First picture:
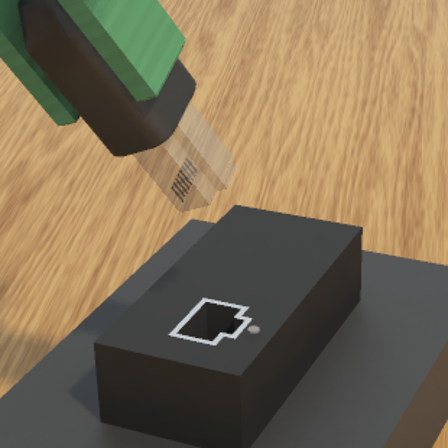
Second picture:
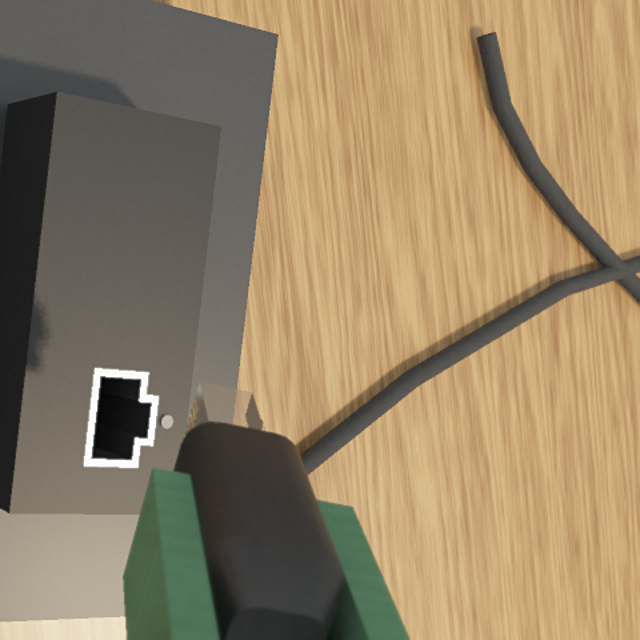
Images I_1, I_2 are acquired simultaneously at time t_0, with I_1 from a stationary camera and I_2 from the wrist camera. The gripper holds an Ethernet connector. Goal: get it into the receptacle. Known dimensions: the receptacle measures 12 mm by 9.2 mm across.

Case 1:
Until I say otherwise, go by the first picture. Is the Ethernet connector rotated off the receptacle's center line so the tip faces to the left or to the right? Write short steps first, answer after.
Tip at (207, 185)
10 mm back along its center line: (173, 142)
If it were straight, that would be at (204, 129)
The difference has a component of 32.0 px to the left
At about 6.12 px/mm, that's 32.0 / 6.12 = 5.2 mm
Its back end leans asin(5.2 / 10) = 31° that way, so its tip points to the right
=> Right
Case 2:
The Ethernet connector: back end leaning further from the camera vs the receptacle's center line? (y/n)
No
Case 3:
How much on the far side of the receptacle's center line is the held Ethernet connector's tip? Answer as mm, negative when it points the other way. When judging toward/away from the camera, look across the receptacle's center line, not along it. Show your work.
The first picture: tip at (207, 185), receptacle at (209, 321)
The second picture: tip at (213, 427), receptacle at (116, 418)
Let g be the gap along the axis, d the offset away from the first picture's camera, and s the offset to the right in the first picture
s ≈ 0.5 mm
In the first picture it looks 22.8 mm out along the axis: 0.86 g + 0.51 d = 22.8
In the second picture it looks 11.8 mm out along the axis: 0.52 g - 0.53 d + 0.67 s = 11.8
Solving: g = 24.9 mm, d = 2.8 mm
=> +2.8
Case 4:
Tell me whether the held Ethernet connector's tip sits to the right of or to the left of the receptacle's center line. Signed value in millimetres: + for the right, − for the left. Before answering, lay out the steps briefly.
Tip at (207, 185), receptacle at (209, 321)
Gap along the axis ≈ 24.9 mm
Pushed straight in, it lands at (211, 313)
Its miss has a component of 2.8 px to the right
Scale that way ≈ 5.7 px/mm
Offset = 2.8 / 5.7 = 0.5 mm
=> +0.5
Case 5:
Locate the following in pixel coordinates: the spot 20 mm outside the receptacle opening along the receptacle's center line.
(205, 218)
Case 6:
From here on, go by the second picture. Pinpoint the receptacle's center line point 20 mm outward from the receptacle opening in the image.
(194, 442)
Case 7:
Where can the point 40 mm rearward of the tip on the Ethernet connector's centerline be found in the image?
(261, 631)
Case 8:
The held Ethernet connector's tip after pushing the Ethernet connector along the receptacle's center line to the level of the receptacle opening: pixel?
(113, 400)
